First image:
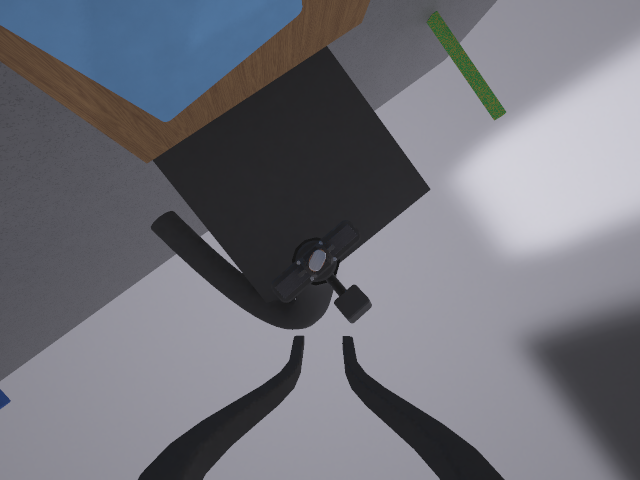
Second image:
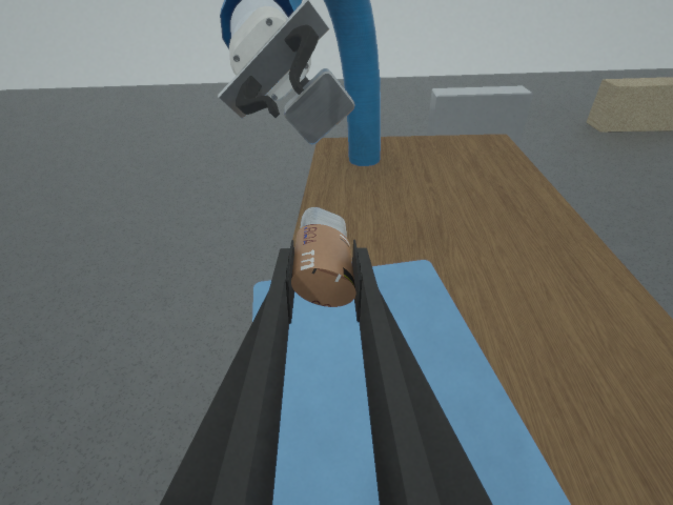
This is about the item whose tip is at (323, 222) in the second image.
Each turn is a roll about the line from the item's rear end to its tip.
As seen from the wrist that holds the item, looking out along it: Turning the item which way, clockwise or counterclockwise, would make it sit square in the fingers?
counterclockwise
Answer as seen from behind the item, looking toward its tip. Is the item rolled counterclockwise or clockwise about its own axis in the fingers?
clockwise
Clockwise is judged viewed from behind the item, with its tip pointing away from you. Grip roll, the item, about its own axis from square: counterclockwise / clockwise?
clockwise
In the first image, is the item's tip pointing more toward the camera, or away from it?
toward
